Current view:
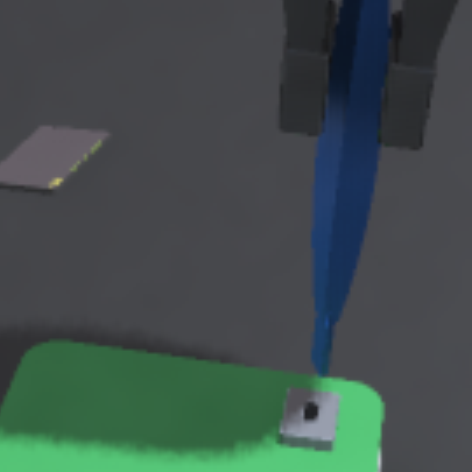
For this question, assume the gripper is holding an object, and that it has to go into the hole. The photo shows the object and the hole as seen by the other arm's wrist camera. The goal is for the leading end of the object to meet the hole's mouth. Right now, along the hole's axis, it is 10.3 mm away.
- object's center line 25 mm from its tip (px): [332, 271]

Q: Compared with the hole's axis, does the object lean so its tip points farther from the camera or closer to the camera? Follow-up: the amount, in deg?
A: 7° farther

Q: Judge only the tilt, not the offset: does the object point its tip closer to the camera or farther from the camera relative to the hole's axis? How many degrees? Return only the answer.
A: 7° farther

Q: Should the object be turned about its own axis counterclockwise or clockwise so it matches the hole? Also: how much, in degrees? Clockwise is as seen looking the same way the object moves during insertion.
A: Unclear from this view: somewhere between 45° clockwise and 0°. A closer look or another angle would help.
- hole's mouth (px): [311, 411]
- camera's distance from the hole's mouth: 26.5 cm
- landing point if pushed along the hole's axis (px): [314, 408]
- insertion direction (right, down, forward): [-0.17, 0.76, 0.63]
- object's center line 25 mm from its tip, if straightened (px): [333, 261]
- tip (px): [319, 368]
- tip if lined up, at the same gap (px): [316, 371]
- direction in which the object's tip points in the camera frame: [-0.17, 0.68, 0.72]
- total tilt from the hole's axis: 7°
